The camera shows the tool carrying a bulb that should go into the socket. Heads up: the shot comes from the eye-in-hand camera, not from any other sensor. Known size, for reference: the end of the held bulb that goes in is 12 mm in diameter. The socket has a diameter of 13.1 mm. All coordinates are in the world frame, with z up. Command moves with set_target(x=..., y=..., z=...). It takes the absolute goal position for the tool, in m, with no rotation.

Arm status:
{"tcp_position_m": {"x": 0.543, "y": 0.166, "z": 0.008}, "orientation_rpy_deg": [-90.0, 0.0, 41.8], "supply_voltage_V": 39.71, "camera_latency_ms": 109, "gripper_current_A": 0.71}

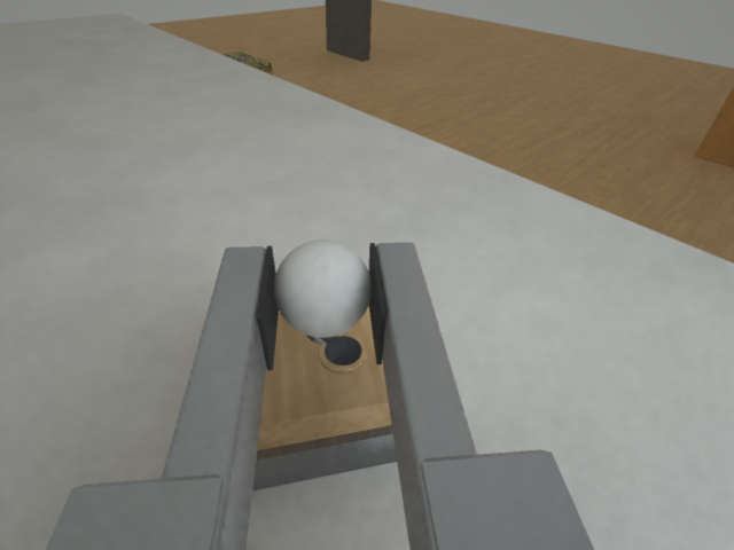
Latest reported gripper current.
0.71 A
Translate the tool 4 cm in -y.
set_target(x=0.543, y=0.126, z=0.008)
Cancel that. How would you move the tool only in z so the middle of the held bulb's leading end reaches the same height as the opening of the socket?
set_target(x=0.543, y=0.166, z=-0.004)
